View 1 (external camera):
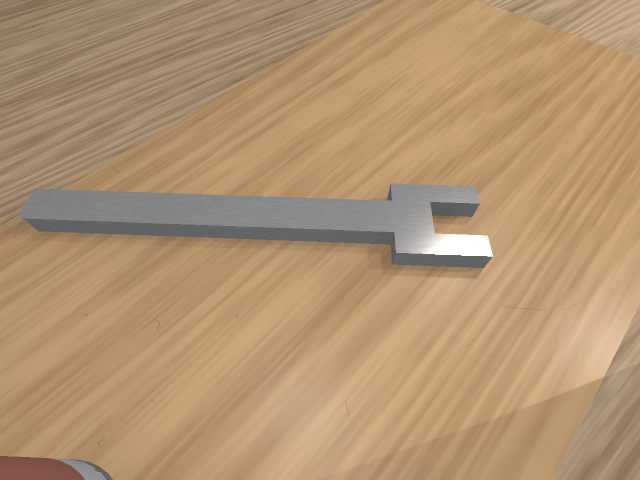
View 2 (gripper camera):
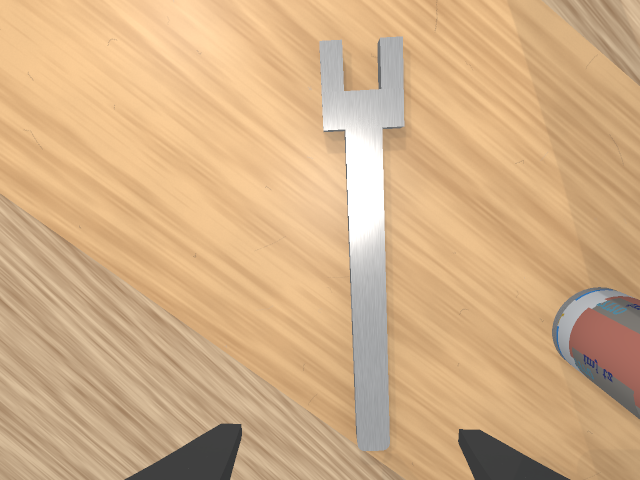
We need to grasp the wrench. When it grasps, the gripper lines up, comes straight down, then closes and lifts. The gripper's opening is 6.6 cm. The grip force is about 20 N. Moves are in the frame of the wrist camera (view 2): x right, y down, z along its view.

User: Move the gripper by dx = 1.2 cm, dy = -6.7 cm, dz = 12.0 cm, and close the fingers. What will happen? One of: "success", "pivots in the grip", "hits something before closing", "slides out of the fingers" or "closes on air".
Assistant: success

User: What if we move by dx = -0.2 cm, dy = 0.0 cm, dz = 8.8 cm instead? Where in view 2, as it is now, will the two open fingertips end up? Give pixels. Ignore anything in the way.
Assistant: (268, 353) and (398, 356)

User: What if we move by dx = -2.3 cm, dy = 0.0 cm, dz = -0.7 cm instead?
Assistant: (159, 440) and (387, 445)

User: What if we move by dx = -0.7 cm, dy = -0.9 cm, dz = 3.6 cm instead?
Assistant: (241, 366) and (411, 370)
